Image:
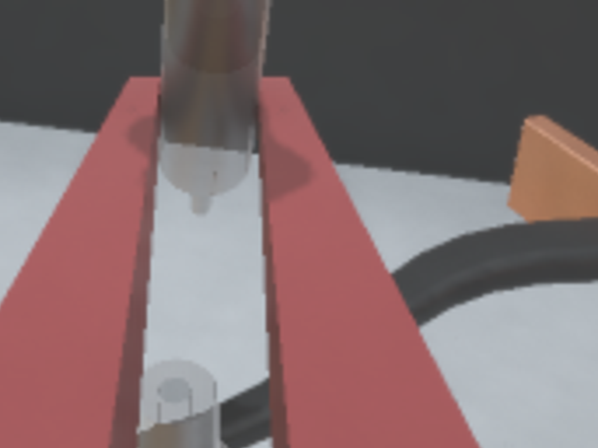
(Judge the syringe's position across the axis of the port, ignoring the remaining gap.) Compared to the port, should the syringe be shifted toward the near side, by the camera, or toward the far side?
Toward the near side, 24.3 mm.
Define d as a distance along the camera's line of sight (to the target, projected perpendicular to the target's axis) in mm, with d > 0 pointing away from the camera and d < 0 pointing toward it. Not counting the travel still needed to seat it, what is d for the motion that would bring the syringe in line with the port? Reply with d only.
-24.3
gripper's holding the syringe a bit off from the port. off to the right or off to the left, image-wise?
to the right
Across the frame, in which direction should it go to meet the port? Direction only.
left
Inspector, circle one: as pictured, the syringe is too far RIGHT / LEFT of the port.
Right
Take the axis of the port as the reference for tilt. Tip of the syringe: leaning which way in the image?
Left
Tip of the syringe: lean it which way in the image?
Right
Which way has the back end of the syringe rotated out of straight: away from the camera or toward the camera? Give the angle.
Toward the camera, 19°
